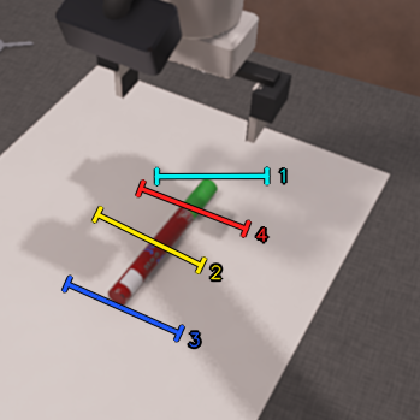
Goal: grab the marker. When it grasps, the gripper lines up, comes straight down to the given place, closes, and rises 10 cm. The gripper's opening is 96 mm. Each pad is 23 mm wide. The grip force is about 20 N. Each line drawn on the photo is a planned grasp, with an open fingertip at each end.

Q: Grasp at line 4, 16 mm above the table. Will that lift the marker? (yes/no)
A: no
